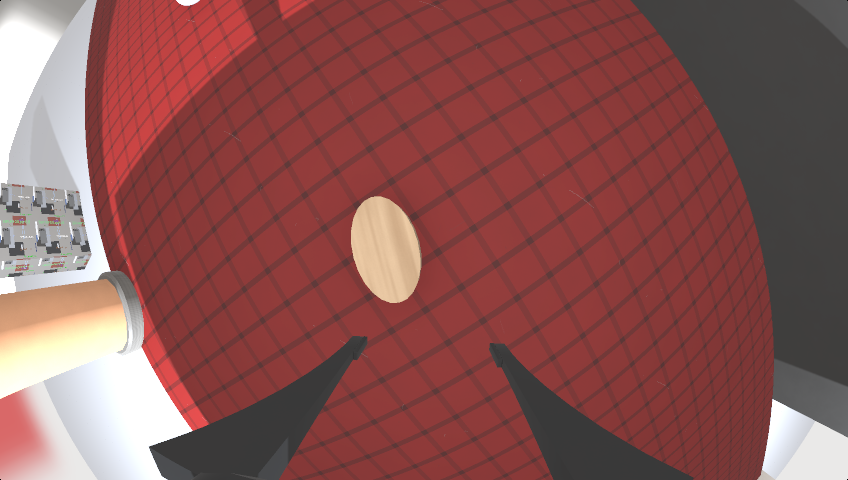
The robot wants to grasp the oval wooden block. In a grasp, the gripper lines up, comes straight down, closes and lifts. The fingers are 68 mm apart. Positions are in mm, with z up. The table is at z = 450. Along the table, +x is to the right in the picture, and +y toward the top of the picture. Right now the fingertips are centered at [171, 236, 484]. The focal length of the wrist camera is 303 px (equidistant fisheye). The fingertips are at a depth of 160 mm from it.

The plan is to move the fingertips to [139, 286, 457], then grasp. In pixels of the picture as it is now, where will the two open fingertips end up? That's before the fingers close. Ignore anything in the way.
[327, 248] and [433, 254]

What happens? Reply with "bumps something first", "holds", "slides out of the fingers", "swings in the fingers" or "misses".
holds

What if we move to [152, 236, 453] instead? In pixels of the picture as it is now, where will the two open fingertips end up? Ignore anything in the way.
[350, 323] and [452, 330]

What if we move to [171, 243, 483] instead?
[367, 329] and [489, 335]
